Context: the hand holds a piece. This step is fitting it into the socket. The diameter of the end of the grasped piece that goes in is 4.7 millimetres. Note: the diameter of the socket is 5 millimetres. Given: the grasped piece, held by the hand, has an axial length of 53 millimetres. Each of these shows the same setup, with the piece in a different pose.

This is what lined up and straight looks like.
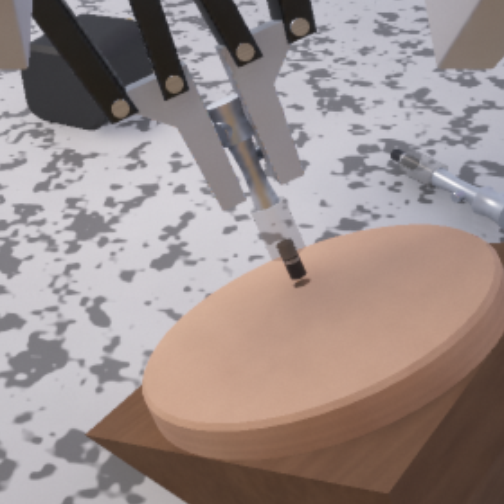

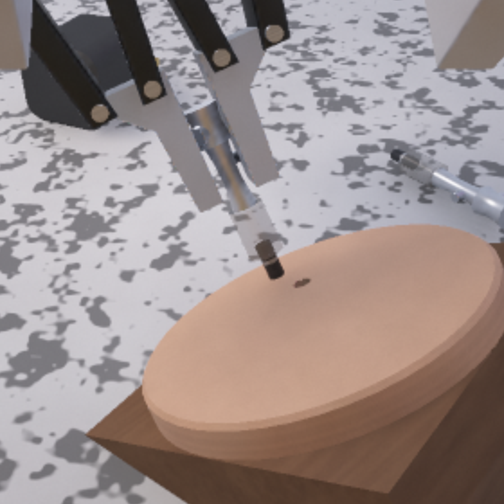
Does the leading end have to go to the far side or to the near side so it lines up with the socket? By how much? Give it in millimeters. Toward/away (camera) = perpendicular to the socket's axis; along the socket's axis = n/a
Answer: Near side, 4.9 mm

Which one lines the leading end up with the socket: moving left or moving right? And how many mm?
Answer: Right, 5.5 mm
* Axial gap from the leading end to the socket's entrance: 2.7 mm

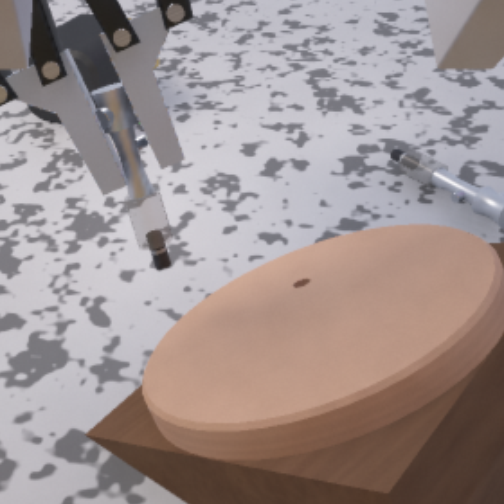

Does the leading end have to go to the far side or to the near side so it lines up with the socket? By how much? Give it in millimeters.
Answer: Near side, 6.0 mm

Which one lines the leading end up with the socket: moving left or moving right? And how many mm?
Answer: Right, 33.3 mm
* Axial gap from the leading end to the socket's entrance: 18.5 mm

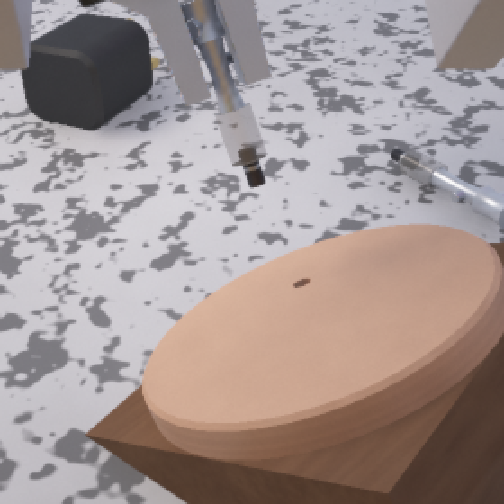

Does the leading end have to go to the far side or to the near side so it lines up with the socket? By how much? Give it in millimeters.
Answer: Near side, 2.4 mm

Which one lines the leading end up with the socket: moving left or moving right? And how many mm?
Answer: Right, 0.1 mm
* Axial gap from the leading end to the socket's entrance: 29.9 mm

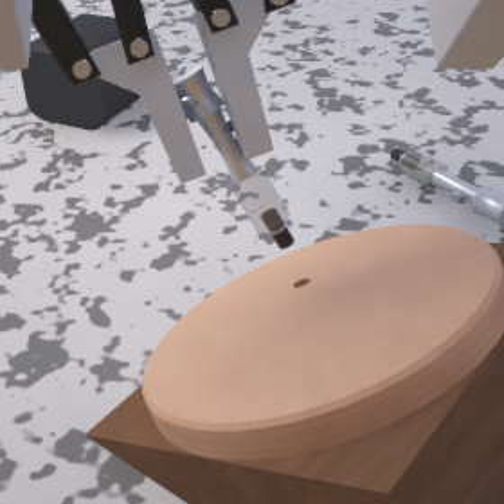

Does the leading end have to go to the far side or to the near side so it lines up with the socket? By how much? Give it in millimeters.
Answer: Far side, 5.7 mm

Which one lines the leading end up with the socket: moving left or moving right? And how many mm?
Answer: Left, 0.6 mm
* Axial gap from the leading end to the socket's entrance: 13.6 mm

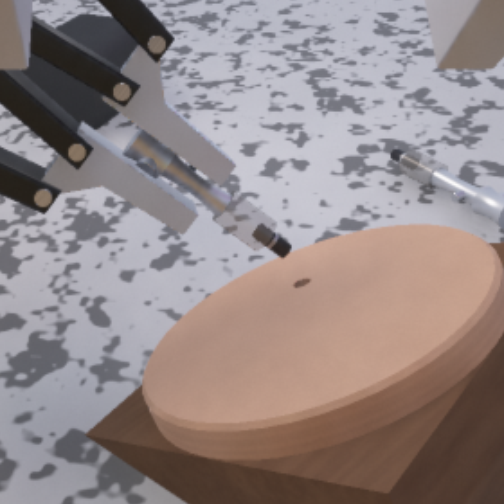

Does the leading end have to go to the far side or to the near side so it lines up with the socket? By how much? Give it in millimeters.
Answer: Near side, 2.5 mm

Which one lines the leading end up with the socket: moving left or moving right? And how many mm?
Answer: Right, 0.3 mm
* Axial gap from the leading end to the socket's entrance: 9.0 mm
